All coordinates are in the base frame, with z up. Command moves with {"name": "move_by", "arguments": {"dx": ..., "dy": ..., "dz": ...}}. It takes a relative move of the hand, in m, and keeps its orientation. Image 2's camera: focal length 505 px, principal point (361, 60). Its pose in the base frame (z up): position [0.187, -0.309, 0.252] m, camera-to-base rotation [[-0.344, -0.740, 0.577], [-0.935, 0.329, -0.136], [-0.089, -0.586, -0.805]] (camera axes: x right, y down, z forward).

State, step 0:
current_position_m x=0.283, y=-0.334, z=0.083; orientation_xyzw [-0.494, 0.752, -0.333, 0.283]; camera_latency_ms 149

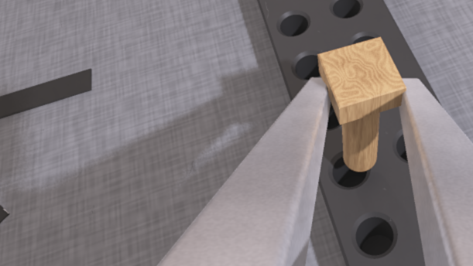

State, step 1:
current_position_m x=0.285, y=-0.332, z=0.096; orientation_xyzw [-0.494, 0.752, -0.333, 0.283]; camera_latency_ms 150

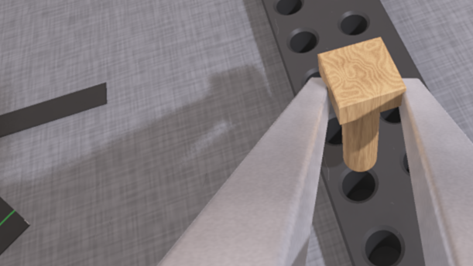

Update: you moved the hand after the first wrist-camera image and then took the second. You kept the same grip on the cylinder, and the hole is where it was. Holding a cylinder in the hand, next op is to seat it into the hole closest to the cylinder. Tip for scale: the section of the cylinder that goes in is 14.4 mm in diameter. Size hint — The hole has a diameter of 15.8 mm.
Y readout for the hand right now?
-0.332
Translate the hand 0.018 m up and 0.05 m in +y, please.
{"name": "move_by", "arguments": {"dx": 0.000, "dy": 0.050, "dz": 0.018}}
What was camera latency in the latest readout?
150 ms
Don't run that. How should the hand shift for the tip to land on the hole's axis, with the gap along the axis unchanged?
{"name": "move_by", "arguments": {"dx": -0.001, "dy": 0.003, "dz": 0.000}}
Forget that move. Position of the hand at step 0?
x=0.283, y=-0.334, z=0.083
